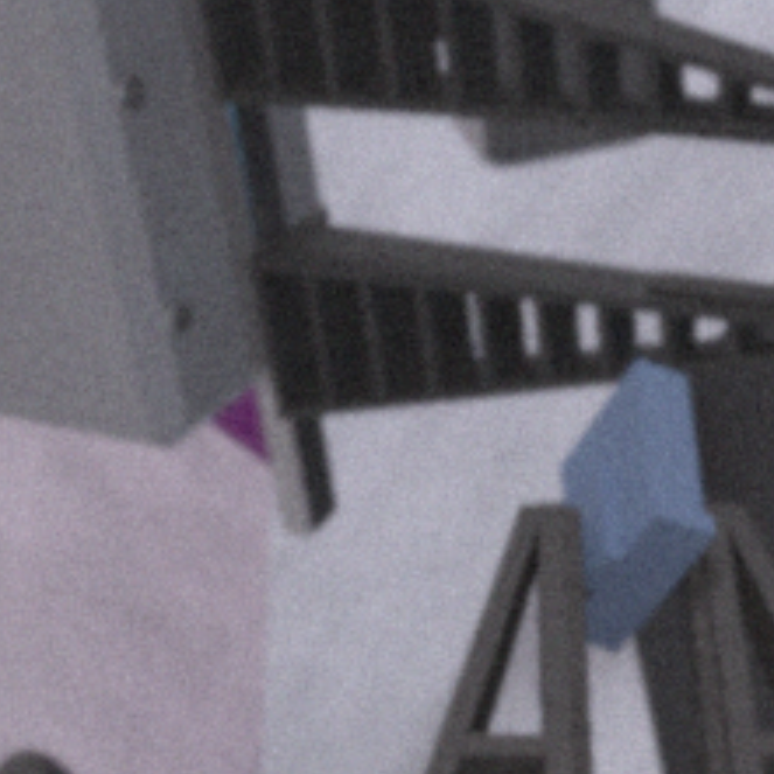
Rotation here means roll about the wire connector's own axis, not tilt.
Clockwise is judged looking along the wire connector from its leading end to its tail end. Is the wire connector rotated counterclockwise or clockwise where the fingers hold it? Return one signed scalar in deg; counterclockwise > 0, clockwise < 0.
26.5
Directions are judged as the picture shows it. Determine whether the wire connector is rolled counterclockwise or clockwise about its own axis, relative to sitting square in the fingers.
clockwise
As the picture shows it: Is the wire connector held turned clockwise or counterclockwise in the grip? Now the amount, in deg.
clockwise, 26.5 degrees
